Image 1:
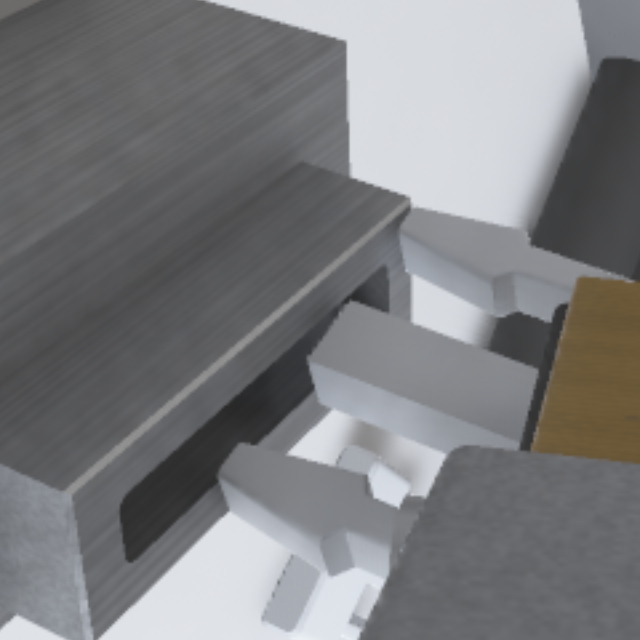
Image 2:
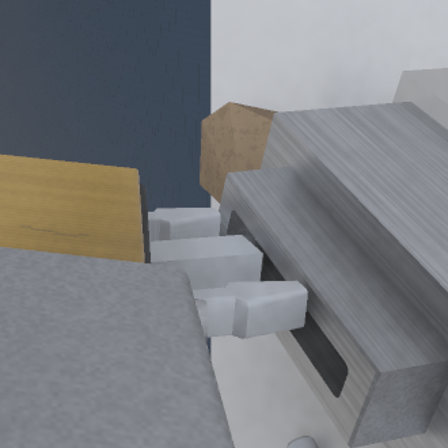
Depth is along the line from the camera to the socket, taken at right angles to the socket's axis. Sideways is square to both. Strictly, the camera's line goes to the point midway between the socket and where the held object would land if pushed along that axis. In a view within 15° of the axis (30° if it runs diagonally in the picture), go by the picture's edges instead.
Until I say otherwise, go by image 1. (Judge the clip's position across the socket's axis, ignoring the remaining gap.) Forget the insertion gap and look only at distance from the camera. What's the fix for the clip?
Move it toward the camera.

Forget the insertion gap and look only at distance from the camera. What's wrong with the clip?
Too far from the camera.

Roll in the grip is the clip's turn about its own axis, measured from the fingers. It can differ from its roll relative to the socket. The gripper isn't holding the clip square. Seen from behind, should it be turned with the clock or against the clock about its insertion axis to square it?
It should be turned with the clock.

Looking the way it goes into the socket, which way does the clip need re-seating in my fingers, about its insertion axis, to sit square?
Clockwise

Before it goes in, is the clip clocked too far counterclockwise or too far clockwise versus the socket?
counterclockwise

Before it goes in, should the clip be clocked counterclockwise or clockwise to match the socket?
clockwise

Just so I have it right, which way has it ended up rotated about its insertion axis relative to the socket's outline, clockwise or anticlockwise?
Anticlockwise

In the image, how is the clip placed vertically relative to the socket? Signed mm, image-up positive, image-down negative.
+5 mm

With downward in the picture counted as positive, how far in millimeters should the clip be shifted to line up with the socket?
+5 mm

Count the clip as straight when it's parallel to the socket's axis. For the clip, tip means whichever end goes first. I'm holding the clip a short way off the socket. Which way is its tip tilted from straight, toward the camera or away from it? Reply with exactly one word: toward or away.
toward
